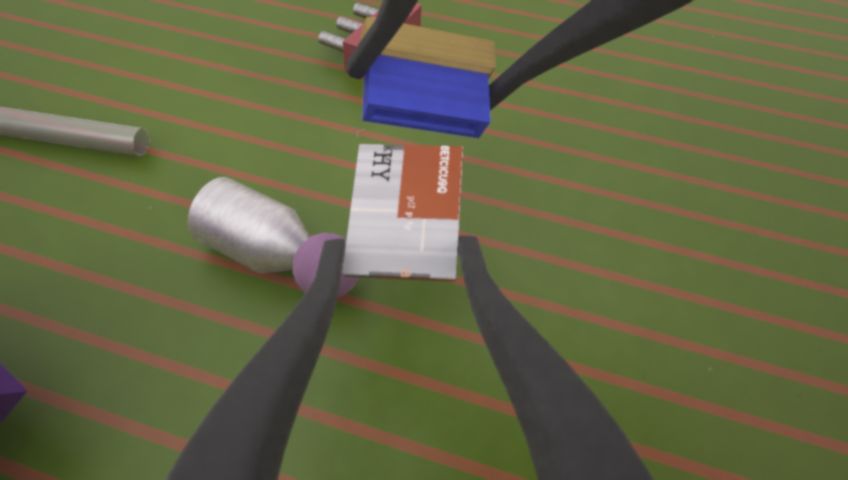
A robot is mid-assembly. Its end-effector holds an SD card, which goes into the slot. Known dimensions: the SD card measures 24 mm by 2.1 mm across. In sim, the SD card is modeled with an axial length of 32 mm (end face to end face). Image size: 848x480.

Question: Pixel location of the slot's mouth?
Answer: (426, 121)
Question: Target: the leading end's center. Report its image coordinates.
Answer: (411, 147)
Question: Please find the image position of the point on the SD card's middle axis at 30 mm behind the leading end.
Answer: (399, 269)
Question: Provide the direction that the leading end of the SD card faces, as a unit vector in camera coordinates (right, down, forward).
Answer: [0.07, -0.92, 0.38]
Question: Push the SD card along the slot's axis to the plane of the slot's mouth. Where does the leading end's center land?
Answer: (411, 119)
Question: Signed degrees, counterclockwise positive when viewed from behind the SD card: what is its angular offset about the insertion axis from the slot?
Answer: +21
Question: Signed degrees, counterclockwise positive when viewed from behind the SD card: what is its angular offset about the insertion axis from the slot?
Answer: +21
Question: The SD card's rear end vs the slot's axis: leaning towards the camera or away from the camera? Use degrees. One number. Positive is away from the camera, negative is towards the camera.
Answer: -1
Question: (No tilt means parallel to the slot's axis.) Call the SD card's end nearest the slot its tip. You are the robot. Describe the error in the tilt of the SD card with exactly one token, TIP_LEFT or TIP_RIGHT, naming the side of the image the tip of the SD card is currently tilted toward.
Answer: TIP_RIGHT
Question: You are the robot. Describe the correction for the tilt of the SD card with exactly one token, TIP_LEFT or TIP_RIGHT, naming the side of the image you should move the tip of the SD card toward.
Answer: TIP_LEFT
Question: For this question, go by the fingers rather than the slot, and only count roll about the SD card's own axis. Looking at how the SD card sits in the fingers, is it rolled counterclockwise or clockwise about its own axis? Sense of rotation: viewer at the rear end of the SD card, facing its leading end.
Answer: counterclockwise
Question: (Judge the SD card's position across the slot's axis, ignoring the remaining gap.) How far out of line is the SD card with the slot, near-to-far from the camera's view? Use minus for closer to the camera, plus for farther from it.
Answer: -1 mm
